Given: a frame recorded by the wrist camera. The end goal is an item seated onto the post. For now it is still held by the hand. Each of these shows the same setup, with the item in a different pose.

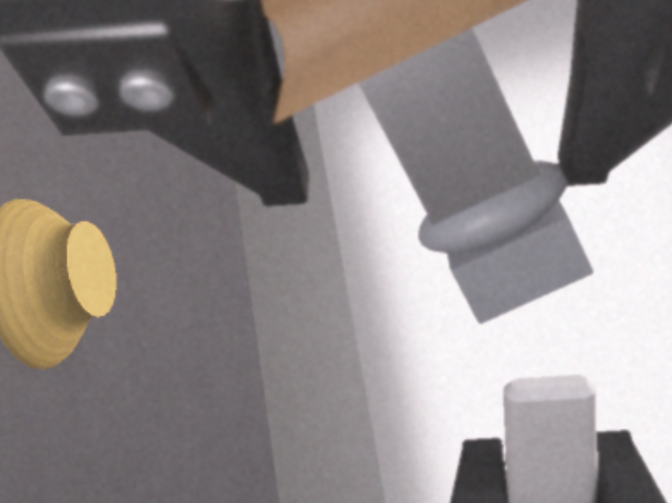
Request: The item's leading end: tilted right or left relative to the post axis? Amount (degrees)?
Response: Right, 22°
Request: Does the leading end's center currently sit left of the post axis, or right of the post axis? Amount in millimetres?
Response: Left, 2.6 mm
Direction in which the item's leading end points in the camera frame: [0.44, 0.86, 0.27]

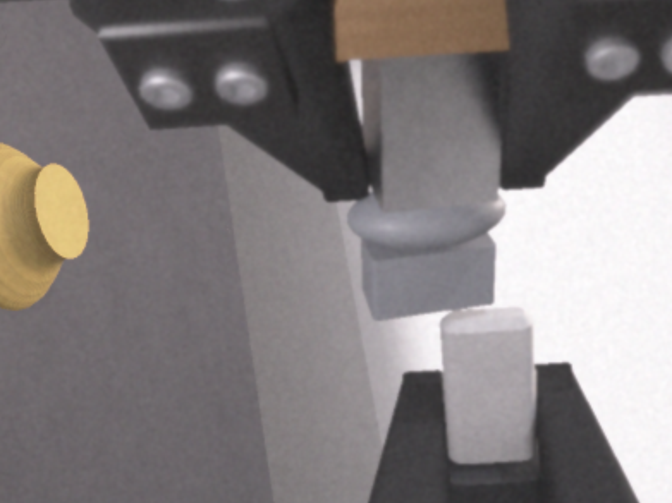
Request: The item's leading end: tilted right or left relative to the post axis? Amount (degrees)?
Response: Left, 4°
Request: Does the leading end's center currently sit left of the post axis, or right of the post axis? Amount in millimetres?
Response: Left, 9.9 mm
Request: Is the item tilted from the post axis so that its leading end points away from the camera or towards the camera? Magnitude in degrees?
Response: Towards, 1°
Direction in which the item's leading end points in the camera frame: [0.00, 0.94, 0.34]

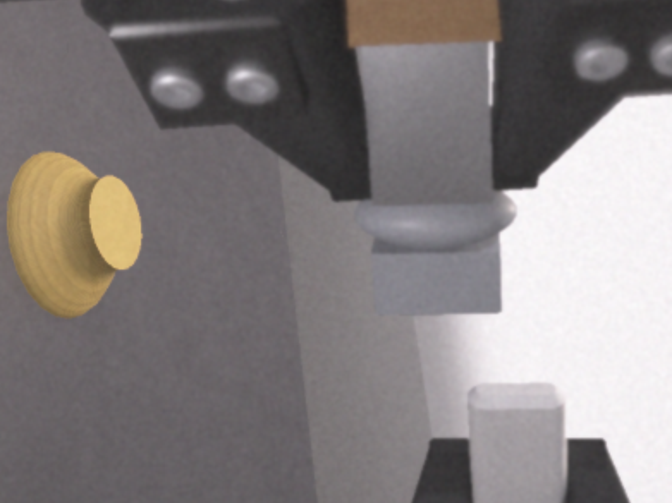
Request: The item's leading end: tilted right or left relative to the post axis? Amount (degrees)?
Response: Left, 1°
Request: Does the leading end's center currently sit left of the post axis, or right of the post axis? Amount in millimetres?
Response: Left, 12.1 mm
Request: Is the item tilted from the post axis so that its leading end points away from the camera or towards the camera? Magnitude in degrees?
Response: Towards, 4°
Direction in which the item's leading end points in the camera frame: [0.05, 0.95, 0.30]

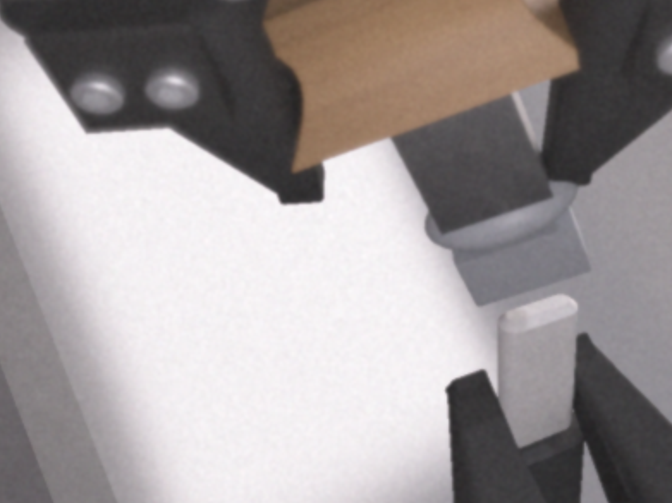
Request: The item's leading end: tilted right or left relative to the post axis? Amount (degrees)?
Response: Right, 18°
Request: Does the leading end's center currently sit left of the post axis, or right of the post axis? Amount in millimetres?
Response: Left, 1.8 mm
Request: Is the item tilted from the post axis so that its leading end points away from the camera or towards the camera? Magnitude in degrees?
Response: Away, 13°
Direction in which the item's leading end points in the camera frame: [0.38, 0.76, 0.53]

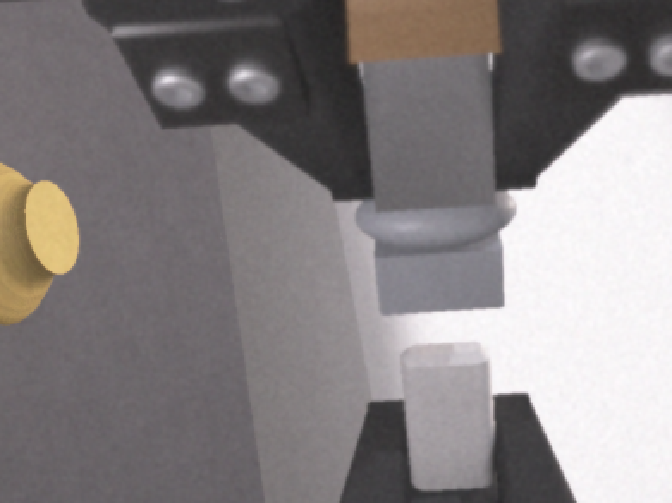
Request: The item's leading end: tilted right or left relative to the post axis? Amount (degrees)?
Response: 0°
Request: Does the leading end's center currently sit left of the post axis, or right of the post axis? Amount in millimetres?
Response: 0.0 mm
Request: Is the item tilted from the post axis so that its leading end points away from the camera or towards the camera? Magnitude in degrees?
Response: 0°
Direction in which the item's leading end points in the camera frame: [0.07, 0.93, 0.36]

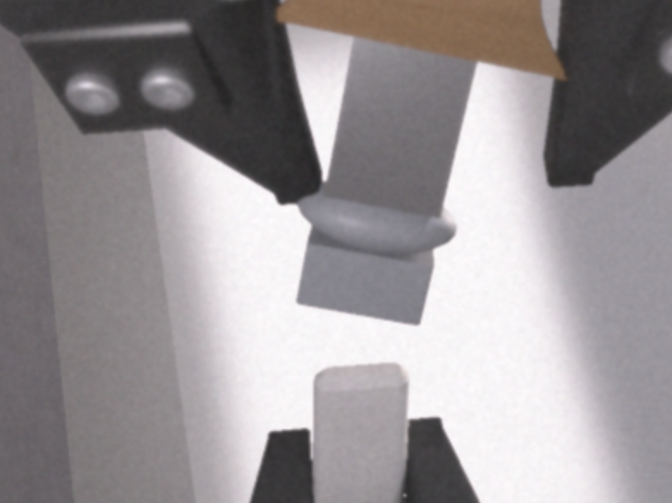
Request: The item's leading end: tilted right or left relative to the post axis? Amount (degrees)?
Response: Left, 9°
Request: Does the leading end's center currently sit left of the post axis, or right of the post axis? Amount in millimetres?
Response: Left, 0.8 mm
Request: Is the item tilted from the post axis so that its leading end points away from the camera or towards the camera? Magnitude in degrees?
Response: Towards, 2°
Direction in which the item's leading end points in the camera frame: [-0.21, 0.94, 0.28]

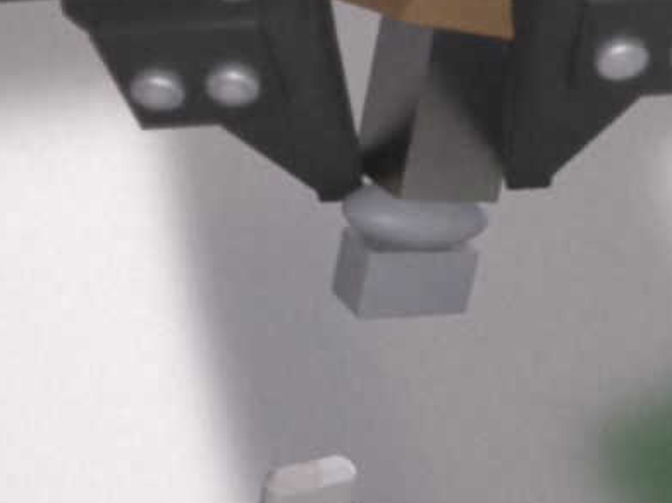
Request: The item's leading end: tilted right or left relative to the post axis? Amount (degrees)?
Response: Left, 1°
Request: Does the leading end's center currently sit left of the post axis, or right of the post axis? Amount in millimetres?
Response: Right, 9.1 mm
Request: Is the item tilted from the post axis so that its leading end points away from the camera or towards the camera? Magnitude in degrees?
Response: 0°
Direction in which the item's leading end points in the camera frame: [-0.20, 0.96, 0.19]

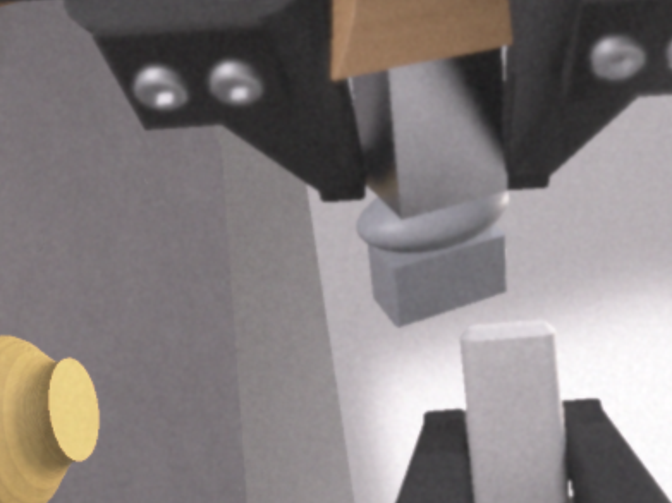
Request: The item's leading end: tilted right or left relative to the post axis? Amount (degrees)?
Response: Left, 2°
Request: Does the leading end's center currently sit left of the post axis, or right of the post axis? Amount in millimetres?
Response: Left, 10.9 mm
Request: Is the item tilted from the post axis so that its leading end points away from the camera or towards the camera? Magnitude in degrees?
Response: Away, 22°
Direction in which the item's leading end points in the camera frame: [0.07, 0.93, 0.36]
